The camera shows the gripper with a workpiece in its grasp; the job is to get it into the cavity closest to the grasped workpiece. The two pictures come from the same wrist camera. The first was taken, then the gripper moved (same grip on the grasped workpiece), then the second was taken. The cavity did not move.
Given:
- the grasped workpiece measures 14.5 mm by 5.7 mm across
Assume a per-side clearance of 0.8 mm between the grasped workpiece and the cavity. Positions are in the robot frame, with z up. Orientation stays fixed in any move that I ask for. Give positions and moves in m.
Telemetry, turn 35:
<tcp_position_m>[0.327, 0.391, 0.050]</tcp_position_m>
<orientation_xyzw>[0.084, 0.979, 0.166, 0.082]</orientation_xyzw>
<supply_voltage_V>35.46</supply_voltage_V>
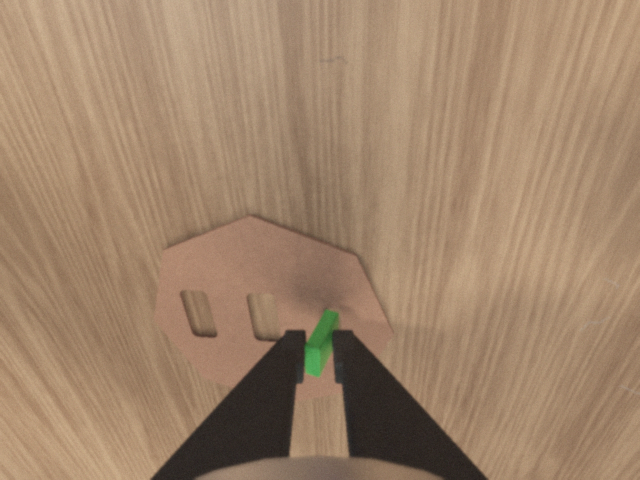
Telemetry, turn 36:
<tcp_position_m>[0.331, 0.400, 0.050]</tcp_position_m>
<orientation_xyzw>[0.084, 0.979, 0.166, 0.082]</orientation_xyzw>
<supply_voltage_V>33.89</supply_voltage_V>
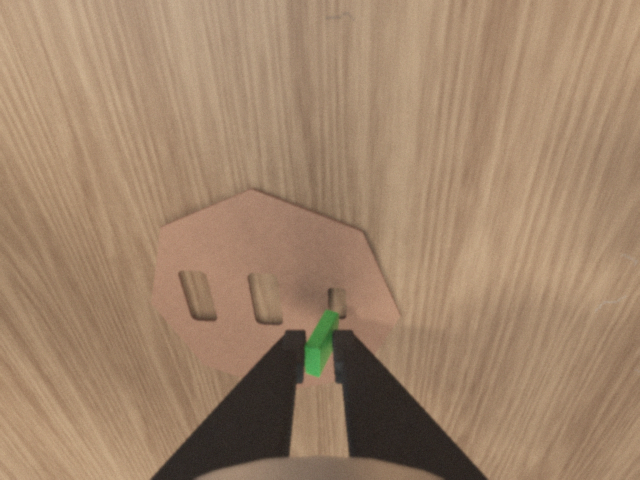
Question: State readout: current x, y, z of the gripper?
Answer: [0.331, 0.400, 0.050]
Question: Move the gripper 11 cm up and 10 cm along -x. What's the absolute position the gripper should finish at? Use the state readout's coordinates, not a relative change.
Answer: [0.231, 0.400, 0.160]
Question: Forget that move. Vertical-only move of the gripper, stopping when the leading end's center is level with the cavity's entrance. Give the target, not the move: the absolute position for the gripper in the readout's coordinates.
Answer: [0.331, 0.400, 0.042]
